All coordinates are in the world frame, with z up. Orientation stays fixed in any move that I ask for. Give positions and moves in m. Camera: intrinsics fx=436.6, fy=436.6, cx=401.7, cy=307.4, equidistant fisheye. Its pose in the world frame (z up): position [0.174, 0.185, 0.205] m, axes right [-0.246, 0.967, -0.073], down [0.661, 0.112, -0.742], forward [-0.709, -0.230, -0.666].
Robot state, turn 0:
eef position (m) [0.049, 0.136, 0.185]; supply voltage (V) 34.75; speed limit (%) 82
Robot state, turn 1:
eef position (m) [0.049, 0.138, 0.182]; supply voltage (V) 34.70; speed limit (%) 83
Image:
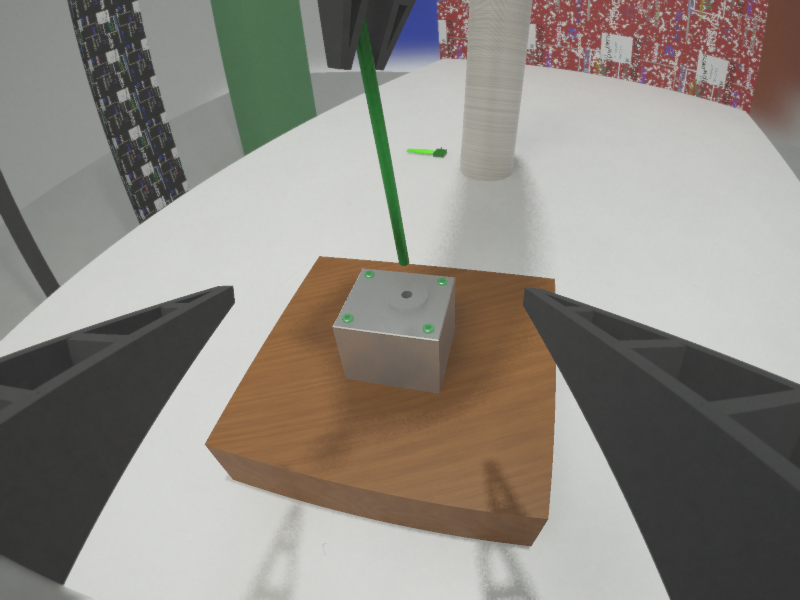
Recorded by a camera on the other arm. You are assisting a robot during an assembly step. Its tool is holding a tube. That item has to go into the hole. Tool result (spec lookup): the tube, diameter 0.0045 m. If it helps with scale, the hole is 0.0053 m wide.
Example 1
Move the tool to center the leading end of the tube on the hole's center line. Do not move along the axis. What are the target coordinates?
[0.047, 0.137, 0.182]
